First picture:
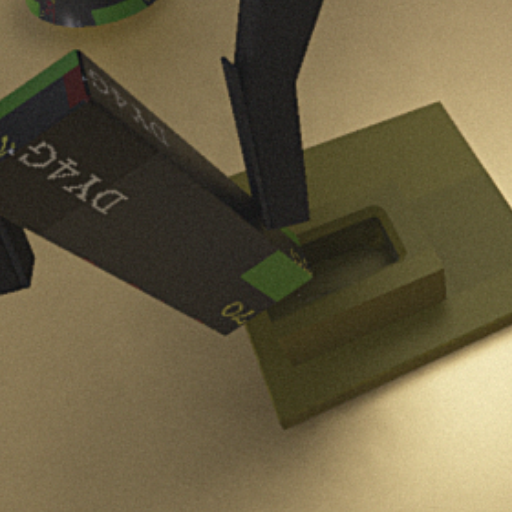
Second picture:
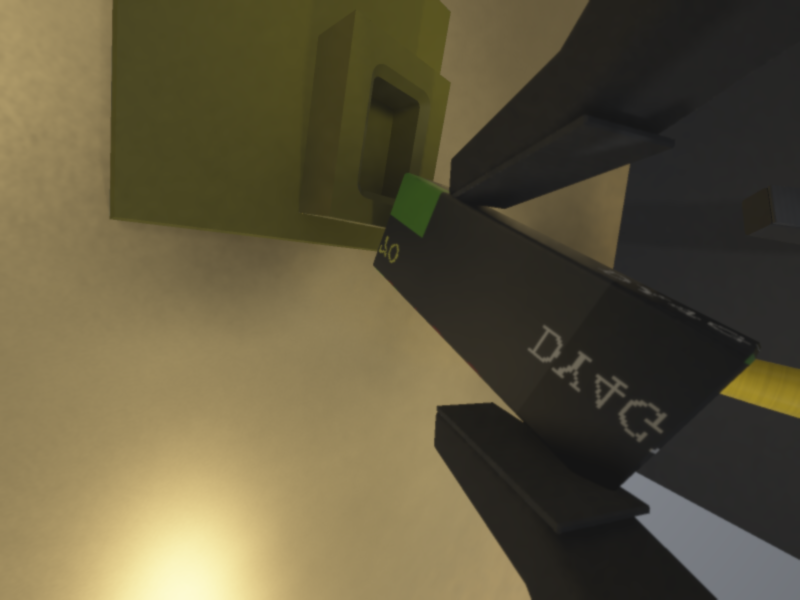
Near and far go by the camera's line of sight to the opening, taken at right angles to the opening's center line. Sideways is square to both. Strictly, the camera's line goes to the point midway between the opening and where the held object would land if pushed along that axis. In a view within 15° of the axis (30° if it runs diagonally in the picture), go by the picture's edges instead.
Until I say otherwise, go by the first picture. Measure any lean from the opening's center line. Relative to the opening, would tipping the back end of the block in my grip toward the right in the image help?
Yes

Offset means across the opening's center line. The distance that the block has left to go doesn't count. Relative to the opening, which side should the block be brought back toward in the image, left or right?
Right

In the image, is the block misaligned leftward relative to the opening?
Yes

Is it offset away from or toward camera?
Toward
